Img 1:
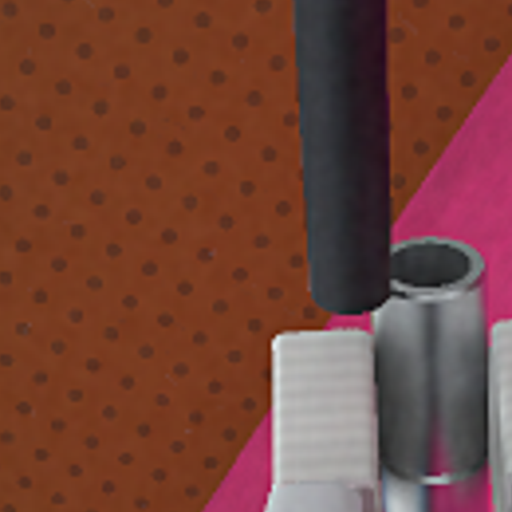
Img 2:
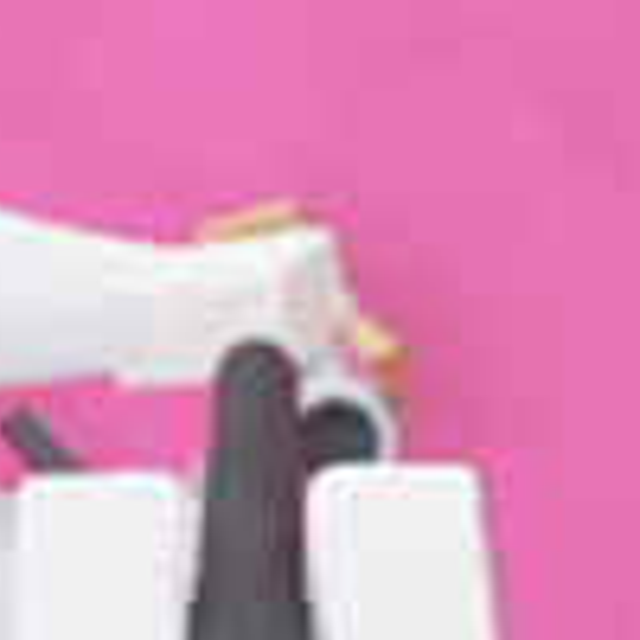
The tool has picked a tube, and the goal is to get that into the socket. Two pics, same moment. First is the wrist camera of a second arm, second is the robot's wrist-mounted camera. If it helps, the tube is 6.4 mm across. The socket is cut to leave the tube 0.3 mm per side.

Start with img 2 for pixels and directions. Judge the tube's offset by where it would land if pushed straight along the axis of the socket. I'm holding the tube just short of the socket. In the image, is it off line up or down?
up
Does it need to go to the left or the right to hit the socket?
right
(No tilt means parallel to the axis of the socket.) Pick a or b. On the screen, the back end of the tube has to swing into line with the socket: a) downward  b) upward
b
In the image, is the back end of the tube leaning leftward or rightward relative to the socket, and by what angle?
Leftward, 4°
